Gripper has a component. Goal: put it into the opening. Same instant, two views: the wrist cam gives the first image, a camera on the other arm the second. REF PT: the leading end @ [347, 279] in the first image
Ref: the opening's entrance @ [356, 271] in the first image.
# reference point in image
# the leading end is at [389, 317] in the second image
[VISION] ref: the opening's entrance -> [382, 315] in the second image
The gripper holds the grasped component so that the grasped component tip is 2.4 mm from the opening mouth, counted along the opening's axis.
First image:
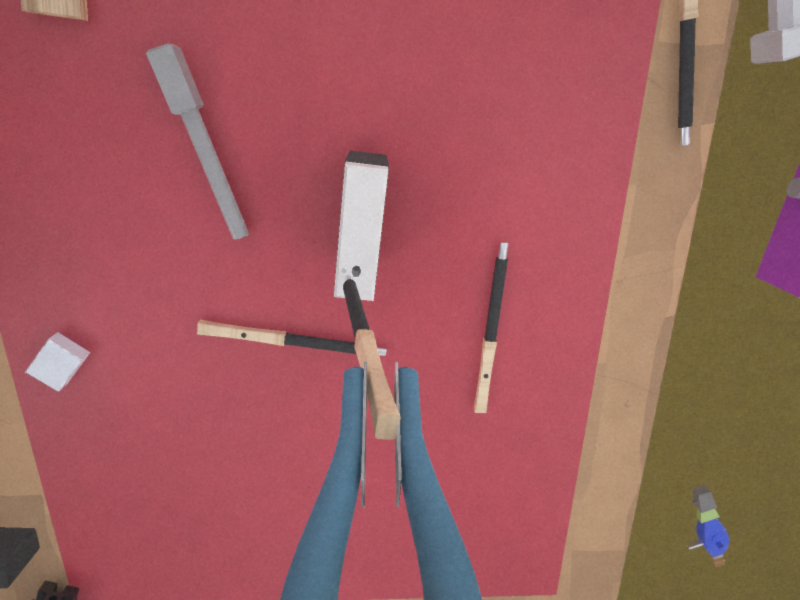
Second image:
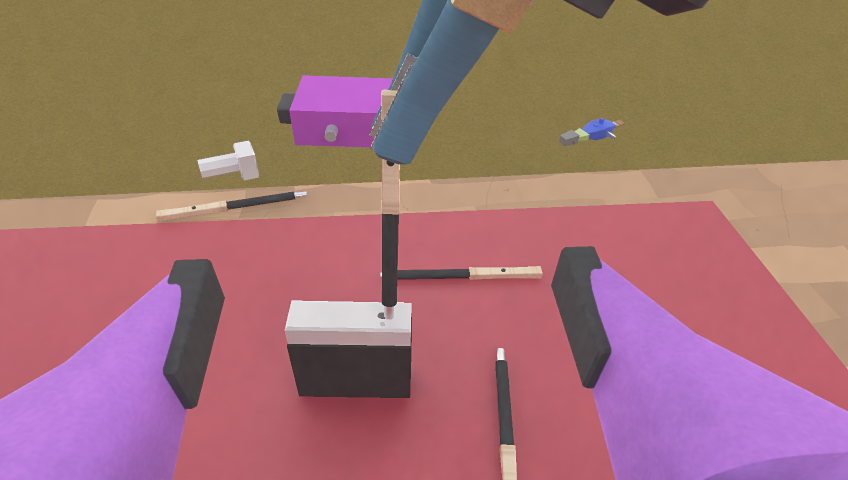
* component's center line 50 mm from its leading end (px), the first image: [363, 337]
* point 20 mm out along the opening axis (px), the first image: [354, 288]
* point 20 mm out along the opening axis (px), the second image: [381, 282]
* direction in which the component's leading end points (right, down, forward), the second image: [-0.05, 0.82, 0.57]
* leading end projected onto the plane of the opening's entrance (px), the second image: [389, 321]
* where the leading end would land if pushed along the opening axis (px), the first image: [347, 277]
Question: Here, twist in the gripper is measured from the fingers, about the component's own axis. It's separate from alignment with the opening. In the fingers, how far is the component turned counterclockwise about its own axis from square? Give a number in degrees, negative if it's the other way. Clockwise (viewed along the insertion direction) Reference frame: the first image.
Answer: -7.5
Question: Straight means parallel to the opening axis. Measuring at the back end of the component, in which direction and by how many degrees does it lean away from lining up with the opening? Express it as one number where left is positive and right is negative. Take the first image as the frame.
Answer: -8.2°
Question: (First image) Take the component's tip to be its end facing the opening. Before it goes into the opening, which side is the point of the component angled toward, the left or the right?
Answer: It's angled toward the left.
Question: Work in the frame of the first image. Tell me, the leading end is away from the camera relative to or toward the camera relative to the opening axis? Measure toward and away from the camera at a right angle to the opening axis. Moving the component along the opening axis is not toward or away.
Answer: away
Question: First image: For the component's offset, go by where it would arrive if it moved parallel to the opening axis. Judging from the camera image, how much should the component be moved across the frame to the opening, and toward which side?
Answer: 2.9 mm toward the right
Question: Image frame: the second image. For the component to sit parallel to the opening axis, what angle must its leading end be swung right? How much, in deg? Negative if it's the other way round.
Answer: +1.4
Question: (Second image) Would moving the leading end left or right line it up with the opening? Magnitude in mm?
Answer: left, 2.5 mm
